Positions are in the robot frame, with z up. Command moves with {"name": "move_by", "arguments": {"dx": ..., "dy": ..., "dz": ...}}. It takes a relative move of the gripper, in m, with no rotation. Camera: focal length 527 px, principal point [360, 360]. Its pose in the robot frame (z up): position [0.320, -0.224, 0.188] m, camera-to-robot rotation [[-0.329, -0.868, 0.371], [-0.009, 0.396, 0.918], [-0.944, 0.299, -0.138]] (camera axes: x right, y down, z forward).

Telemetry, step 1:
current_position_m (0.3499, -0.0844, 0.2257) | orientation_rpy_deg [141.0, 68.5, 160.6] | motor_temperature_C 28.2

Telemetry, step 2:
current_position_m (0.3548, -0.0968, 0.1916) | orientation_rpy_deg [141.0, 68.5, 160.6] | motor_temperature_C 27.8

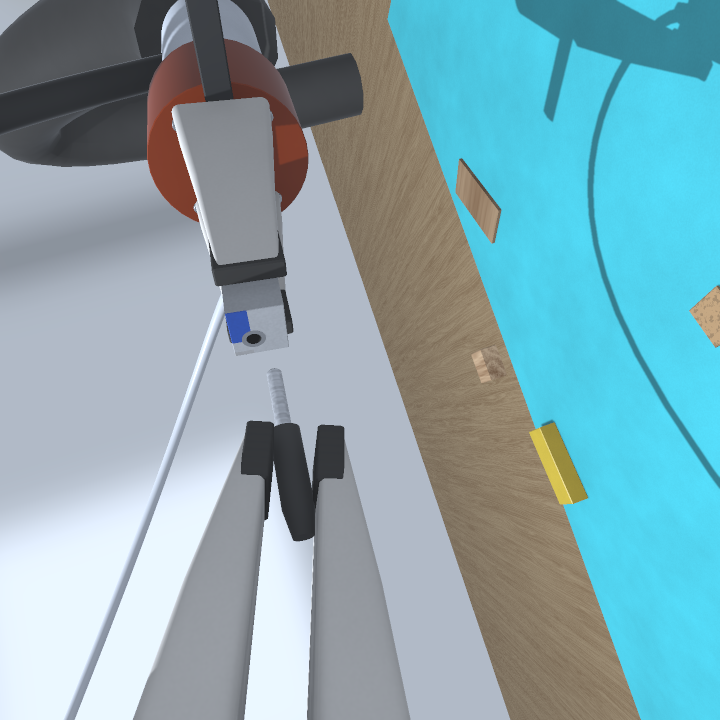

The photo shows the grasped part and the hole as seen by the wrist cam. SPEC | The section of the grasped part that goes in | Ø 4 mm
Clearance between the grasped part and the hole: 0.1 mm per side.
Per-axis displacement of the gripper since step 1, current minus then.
(0.0049, -0.0124, -0.0341)

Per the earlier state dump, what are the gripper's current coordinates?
(0.3548, -0.0968, 0.1916)
